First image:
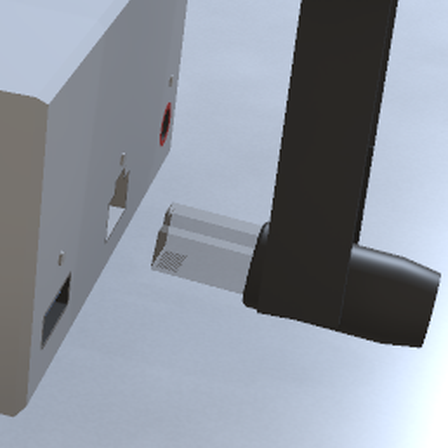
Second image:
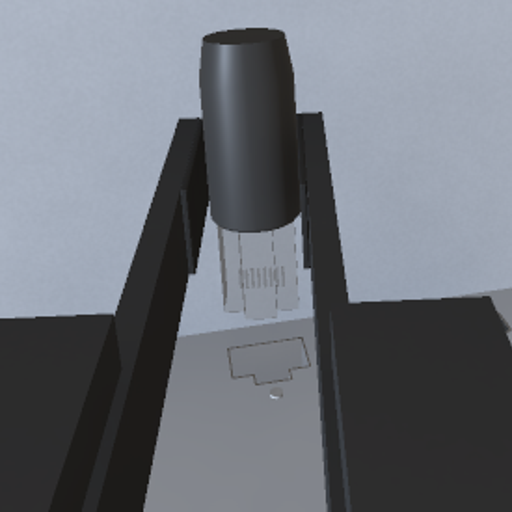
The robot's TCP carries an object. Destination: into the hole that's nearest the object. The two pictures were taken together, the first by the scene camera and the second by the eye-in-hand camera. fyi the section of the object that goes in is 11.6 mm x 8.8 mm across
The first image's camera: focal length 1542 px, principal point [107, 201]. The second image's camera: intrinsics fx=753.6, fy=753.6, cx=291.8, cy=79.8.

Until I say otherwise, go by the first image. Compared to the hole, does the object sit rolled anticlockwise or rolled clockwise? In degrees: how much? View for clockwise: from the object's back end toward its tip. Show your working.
Across its tip, its midline runs from [156, 263] to [167, 212]
Matched to the hole, that would run from [157, 261] to [166, 214]
So it's rolled about 9° clockwise
Final answer: Clockwise, 9°
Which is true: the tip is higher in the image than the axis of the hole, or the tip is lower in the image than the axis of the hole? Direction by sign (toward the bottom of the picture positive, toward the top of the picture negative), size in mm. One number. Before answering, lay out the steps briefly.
Tip at [161, 238], hole at [117, 206]
Gap along the axis ≈ 7.8 mm
Pushed straight in, it lands at [114, 228]
Its miss has a component of 22.4 px toward the bottom of the picture
Scale that way ≈ 6.28 px/mm
Offset = 22.4 / 6.28 = 3.6 mm
Final answer: 3.6
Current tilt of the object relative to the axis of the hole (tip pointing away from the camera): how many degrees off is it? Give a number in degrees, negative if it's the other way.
-2
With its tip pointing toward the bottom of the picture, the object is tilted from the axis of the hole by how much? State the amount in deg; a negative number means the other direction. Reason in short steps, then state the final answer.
Tip at [161, 238]
30 mm back along its center line: [346, 288]
If it were straight, that would be at [349, 277]
The difference has a component of 11.1 px toward the bottom of the picture
At about 6.44 px/mm, that's 11.1 / 6.44 = 1.7 mm
Its back end leans asin(1.7 / 30) = 3° that way, so its tip points toward the top of the picture
Final answer: -3
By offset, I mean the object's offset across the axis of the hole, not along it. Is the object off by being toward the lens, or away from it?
Away from the lens, 2.0 mm.
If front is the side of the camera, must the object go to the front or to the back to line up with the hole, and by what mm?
To the front, 2.0 mm.
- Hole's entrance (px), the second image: [268, 357]
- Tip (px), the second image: [262, 300]
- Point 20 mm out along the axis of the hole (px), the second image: [260, 246]
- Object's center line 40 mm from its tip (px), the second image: [245, 57]
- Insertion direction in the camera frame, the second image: [0.05, 0.95, 0.31]
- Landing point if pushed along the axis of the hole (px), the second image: [265, 341]
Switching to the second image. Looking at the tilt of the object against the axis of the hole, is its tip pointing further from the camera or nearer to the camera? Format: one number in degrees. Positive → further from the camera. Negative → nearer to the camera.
-4
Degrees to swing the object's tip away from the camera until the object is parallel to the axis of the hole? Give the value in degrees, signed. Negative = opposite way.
4
